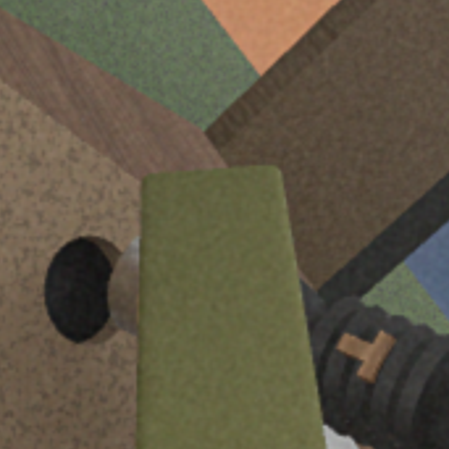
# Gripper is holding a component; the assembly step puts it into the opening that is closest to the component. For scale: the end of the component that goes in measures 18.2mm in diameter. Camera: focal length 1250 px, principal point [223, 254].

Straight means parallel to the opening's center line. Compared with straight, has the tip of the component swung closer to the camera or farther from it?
closer

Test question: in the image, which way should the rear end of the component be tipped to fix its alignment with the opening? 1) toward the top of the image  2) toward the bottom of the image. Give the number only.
1

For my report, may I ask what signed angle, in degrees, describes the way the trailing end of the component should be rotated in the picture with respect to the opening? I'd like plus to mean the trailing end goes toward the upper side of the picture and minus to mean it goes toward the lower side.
+18°

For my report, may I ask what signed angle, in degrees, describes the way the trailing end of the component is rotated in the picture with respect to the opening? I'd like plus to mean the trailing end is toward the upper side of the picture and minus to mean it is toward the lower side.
-18°

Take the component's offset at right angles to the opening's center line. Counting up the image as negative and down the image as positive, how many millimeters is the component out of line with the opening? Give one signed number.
-2.0 mm

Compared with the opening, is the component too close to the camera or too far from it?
Too far

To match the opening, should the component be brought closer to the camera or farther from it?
Closer
